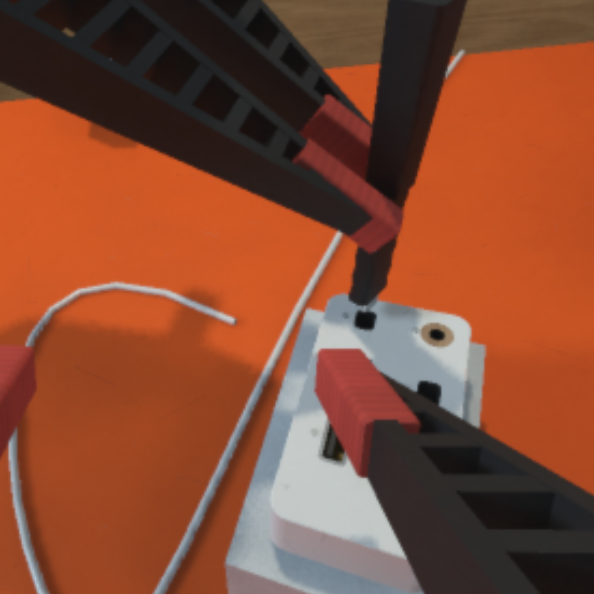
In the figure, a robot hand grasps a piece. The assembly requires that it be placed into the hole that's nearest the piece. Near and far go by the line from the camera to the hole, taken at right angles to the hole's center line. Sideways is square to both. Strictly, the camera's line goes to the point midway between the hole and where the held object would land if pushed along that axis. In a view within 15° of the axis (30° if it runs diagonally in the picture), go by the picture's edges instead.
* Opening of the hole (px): (365, 320)
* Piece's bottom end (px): (364, 303)
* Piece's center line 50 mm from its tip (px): (396, 152)
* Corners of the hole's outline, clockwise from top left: (357, 308), (377, 312), (373, 331), (352, 327)
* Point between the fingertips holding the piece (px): (394, 206)
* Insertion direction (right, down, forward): [0.11, 0.65, 0.75]
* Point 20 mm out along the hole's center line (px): (375, 271)
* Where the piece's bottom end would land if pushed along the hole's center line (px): (362, 314)

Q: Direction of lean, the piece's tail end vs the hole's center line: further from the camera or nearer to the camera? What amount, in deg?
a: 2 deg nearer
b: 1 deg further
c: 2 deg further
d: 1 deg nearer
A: c

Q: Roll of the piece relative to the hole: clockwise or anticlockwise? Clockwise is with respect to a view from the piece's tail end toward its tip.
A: Clockwise

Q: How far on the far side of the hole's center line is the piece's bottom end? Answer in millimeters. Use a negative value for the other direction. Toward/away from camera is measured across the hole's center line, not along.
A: 2.1

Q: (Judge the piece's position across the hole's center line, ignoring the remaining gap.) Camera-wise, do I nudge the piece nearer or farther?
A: nearer

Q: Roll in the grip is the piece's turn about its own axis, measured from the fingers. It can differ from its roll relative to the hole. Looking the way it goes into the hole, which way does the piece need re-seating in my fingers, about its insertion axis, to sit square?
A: Counterclockwise
